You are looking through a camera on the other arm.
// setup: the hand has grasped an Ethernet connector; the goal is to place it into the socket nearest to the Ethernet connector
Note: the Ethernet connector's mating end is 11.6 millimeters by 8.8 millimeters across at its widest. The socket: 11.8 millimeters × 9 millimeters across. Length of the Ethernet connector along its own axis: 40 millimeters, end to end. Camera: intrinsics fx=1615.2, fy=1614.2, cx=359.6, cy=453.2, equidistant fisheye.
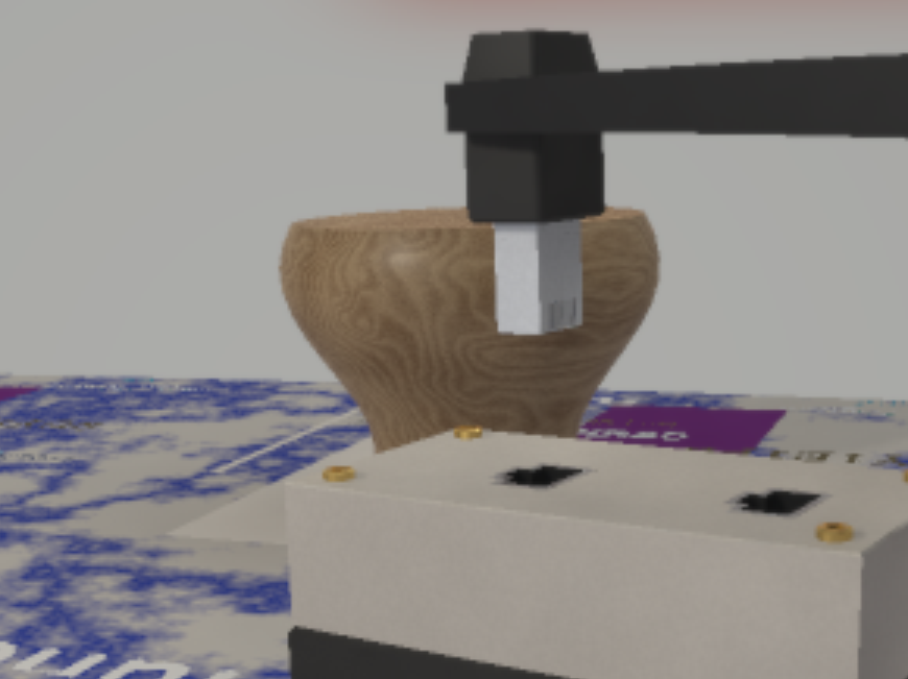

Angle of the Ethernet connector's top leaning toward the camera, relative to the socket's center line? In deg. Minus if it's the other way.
0
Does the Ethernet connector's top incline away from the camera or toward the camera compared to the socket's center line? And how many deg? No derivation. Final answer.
0°
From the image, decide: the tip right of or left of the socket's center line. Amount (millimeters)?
0.1 mm right
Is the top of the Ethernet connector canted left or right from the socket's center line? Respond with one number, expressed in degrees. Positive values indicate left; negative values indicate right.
0
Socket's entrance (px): [543, 476]
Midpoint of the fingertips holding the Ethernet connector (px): [498, 107]
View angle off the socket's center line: 77°
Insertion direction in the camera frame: [0.04, 0.98, 0.20]
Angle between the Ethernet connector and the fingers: 90°
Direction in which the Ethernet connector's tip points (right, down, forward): [0.04, 0.98, 0.20]
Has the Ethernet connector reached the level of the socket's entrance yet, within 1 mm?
No
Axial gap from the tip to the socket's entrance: 20.5 mm
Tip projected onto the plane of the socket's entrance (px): [544, 476]
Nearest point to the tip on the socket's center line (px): [540, 329]
